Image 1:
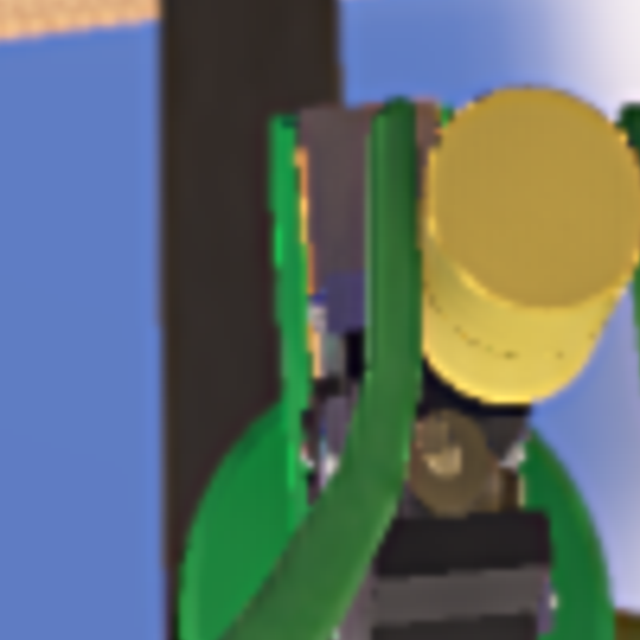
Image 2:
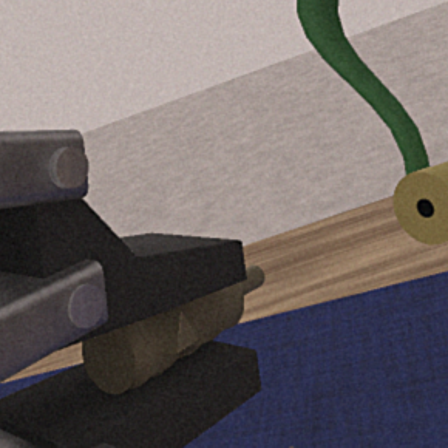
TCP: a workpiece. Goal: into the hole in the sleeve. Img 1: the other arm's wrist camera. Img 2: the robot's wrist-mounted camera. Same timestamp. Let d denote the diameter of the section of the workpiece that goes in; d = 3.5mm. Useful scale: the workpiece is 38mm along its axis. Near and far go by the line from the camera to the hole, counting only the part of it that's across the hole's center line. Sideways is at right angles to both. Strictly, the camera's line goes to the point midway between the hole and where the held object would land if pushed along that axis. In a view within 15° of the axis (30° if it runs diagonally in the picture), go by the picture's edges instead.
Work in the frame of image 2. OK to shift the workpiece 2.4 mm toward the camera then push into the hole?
Not yet. Swing the workpiece's rear end 4° up in the image and 10° away from the camera, pivoting on its tip. Then make that move, and slide it straight in.
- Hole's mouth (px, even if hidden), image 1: [503, 297]
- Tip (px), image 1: [431, 437]
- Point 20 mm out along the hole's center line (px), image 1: [481, 363]
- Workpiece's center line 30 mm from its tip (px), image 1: [464, 488]
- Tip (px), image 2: [255, 275]
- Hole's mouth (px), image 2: [425, 208]
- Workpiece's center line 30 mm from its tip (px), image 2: [146, 336]
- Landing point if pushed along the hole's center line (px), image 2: [416, 211]
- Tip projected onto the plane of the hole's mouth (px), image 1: [473, 288]
